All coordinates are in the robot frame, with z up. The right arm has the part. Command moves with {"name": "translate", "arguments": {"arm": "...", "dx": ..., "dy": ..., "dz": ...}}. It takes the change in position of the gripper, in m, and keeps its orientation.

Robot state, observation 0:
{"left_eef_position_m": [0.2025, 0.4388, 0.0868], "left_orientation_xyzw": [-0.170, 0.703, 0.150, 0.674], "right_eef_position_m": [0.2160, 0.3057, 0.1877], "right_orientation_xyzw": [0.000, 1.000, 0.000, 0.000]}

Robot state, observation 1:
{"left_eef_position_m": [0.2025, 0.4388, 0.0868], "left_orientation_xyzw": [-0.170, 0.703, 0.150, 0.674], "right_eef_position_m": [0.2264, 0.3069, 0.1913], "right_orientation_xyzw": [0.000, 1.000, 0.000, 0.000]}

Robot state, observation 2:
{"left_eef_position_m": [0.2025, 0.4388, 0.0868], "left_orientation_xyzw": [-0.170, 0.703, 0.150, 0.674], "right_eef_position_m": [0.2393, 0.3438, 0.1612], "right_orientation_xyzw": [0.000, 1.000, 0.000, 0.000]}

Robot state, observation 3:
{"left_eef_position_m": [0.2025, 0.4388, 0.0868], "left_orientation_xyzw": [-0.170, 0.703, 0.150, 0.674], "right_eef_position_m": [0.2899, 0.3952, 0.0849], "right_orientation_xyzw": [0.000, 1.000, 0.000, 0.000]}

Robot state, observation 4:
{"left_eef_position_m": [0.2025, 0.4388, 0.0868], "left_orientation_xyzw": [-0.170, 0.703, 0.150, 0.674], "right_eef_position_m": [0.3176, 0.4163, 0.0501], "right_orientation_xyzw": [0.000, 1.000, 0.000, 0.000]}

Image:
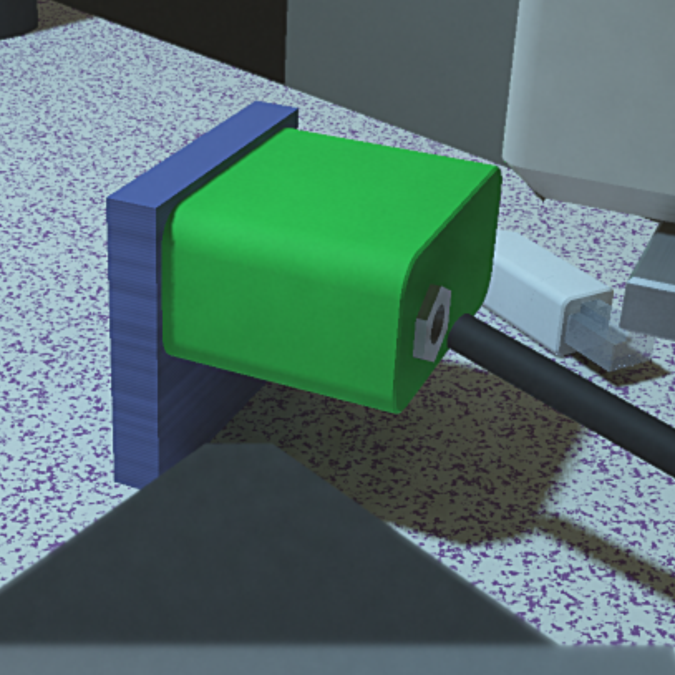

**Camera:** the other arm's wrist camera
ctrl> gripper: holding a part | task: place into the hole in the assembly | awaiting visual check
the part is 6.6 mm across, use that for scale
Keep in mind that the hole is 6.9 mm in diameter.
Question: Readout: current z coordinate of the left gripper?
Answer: 0.0868
